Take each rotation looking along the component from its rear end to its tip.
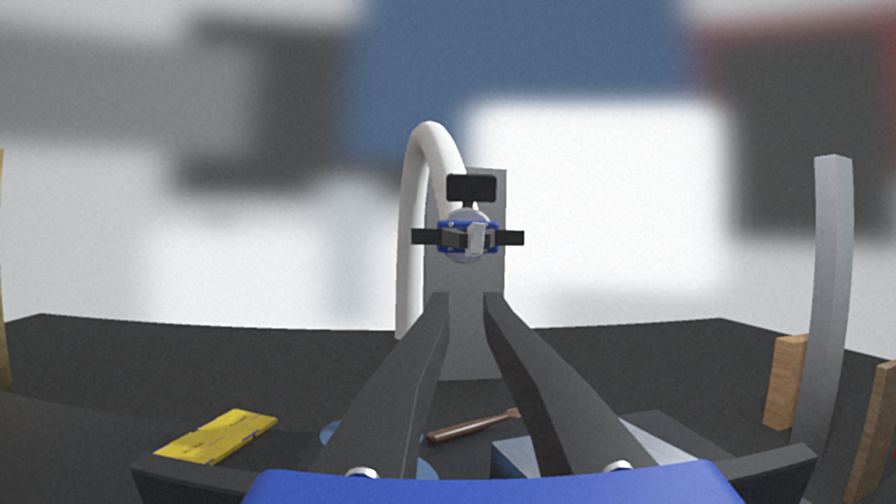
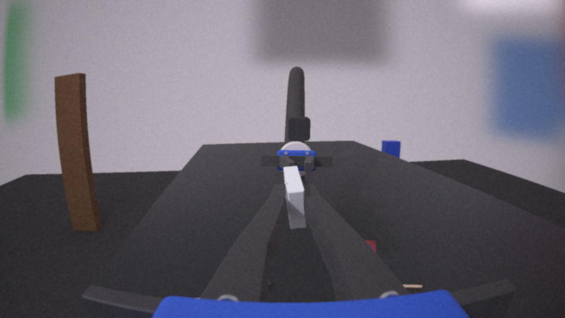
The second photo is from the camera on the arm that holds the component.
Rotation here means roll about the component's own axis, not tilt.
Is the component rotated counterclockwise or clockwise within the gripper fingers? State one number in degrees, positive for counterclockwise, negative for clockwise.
4.6
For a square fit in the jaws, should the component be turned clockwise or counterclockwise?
Clockwise
